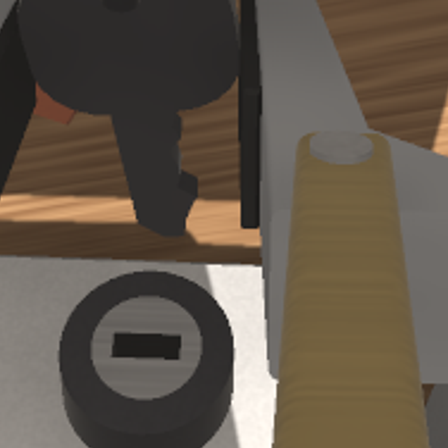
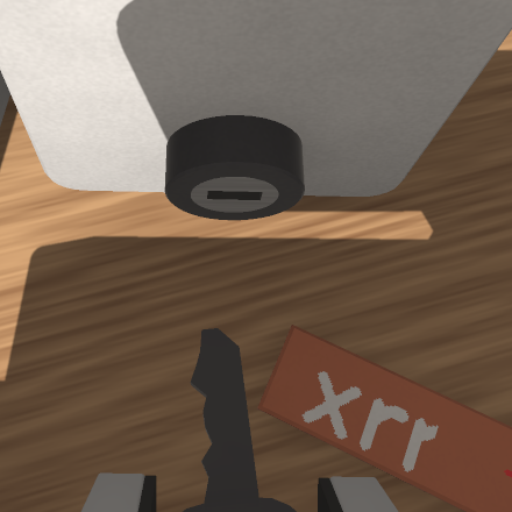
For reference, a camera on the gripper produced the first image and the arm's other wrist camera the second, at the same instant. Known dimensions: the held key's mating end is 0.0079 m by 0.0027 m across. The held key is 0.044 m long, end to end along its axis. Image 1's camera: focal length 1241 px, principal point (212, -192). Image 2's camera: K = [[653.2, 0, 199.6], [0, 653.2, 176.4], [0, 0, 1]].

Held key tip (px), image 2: (209, 331)
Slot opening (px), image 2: (234, 195)
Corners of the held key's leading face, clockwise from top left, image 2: (201, 329), (217, 328), (217, 332), (201, 334)
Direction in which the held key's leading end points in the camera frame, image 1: [0.11, 0.80, 0.59]
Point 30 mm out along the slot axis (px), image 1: (139, 193)
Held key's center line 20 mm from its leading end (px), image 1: (150, 115)
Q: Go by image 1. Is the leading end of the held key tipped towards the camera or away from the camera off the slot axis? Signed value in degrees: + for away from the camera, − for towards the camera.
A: 1
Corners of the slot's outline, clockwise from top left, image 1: (113, 332), (181, 334), (179, 360), (111, 357)
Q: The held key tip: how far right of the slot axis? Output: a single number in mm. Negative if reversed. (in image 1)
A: 3.9
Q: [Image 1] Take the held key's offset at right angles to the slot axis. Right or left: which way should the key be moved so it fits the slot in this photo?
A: left
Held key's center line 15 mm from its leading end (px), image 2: (221, 439)
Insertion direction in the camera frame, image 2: [0.01, -0.90, 0.43]
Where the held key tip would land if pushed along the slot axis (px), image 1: (177, 329)
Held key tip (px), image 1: (175, 226)
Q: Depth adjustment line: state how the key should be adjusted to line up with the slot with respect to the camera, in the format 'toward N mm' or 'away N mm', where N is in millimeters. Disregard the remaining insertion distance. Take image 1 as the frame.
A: toward 2.1 mm
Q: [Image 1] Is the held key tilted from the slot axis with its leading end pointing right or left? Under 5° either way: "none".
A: Right
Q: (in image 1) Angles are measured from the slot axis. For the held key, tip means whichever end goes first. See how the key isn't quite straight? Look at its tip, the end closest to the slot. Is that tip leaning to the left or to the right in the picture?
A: Right
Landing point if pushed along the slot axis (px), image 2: (210, 201)
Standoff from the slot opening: 20.9 mm
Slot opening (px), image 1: (146, 346)
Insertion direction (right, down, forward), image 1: [0.00, 0.82, 0.58]
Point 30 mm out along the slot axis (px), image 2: (236, 394)
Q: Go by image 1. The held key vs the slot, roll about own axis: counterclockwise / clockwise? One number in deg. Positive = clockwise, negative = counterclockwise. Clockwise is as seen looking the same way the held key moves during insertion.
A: -1
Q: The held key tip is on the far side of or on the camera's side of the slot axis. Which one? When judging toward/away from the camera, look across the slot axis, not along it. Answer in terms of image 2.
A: Far side
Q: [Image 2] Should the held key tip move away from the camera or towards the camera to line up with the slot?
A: Towards
